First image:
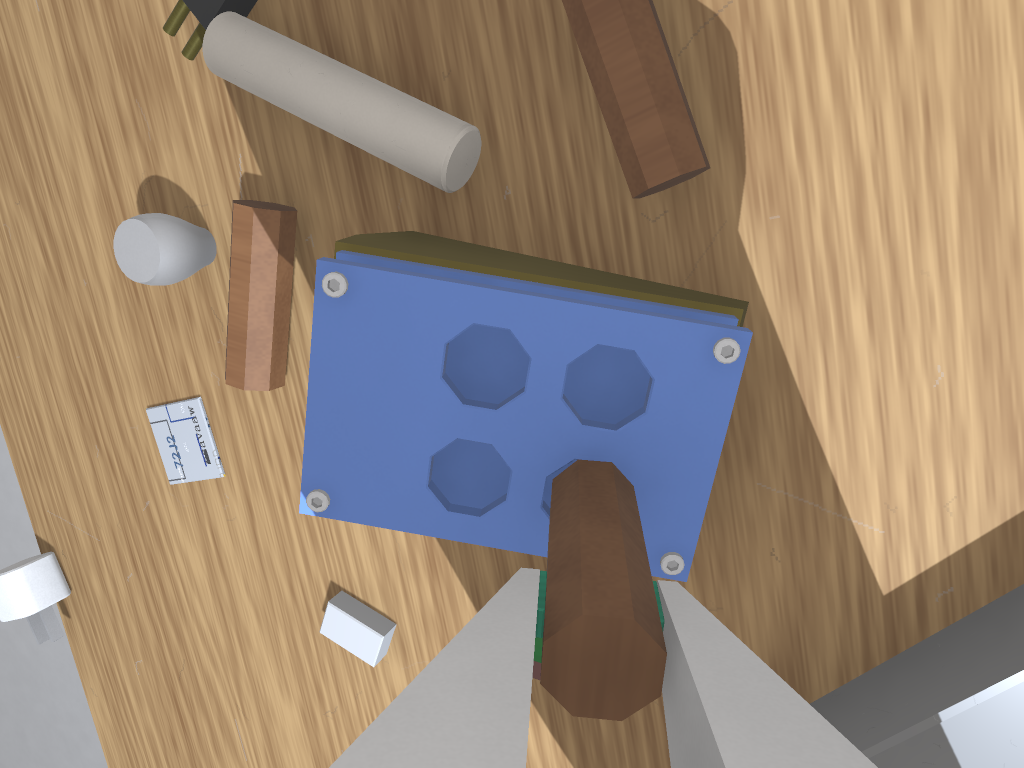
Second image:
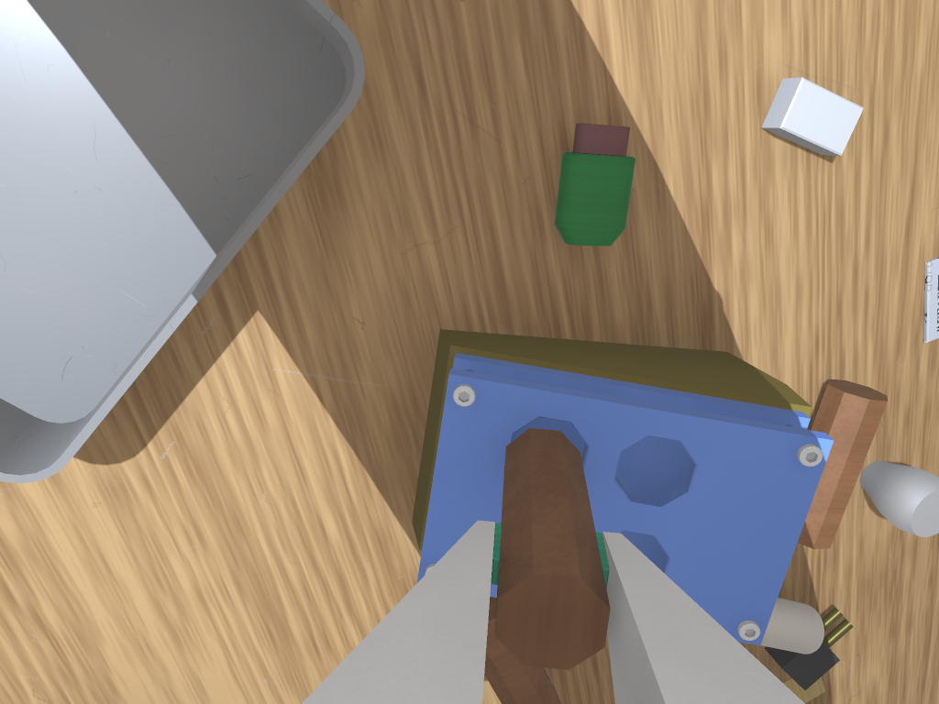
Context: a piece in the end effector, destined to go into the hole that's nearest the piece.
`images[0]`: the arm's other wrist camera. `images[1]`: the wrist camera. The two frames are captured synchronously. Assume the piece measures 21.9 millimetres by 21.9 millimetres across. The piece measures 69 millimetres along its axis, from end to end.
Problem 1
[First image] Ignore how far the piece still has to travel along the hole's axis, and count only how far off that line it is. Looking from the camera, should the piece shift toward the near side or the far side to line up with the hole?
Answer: Far side
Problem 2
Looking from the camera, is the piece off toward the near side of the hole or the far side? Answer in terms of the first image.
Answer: Near side
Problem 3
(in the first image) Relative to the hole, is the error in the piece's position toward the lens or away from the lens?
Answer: Toward the lens
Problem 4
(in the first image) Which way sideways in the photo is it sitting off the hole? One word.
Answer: right
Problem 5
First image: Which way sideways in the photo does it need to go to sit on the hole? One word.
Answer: left
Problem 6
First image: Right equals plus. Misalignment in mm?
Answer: 1.9 mm
